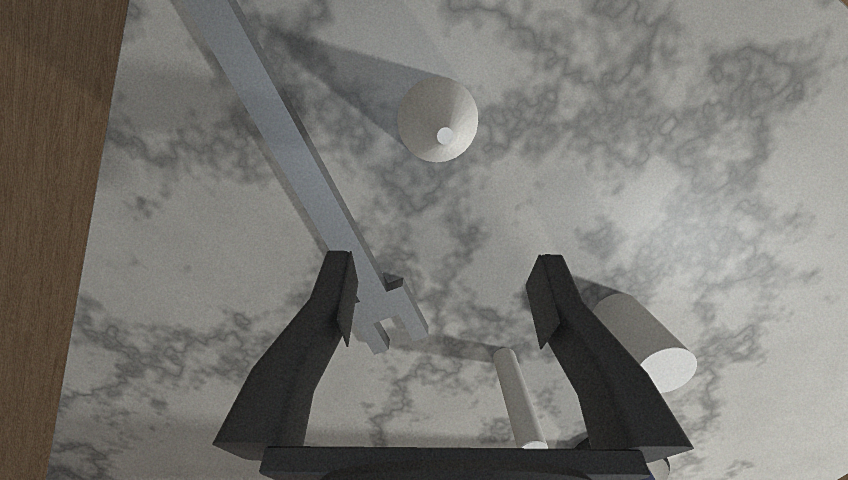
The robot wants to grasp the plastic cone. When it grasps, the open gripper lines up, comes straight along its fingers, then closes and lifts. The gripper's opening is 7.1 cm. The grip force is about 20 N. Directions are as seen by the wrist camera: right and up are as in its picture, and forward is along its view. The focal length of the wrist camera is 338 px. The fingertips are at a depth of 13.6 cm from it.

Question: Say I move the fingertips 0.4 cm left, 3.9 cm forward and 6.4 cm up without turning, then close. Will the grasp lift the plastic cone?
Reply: Yes

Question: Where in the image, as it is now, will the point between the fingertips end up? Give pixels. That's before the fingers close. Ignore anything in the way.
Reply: (431, 138)

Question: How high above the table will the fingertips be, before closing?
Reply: 4.1 cm
